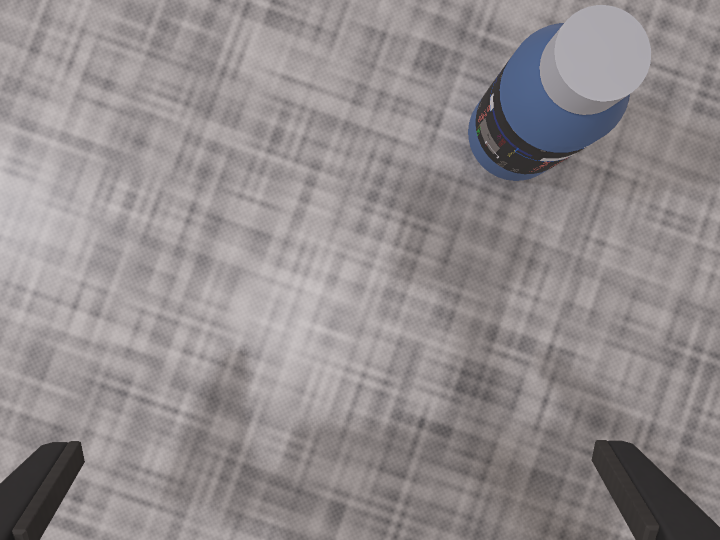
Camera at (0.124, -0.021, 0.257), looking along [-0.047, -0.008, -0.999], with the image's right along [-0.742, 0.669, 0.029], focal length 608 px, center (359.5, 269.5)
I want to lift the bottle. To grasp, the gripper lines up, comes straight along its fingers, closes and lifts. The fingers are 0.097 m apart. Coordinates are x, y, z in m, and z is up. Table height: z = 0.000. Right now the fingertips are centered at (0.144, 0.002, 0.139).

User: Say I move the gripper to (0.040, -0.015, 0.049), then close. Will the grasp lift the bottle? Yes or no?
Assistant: No

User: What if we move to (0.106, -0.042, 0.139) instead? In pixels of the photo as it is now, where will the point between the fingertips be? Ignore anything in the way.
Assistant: (336, 148)

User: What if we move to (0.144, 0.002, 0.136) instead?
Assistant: (341, 445)

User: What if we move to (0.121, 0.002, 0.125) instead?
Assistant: (420, 360)

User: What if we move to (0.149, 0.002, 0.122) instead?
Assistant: (326, 445)

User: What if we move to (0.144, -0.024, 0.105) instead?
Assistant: (271, 336)

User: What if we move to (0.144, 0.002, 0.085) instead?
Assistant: (341, 399)
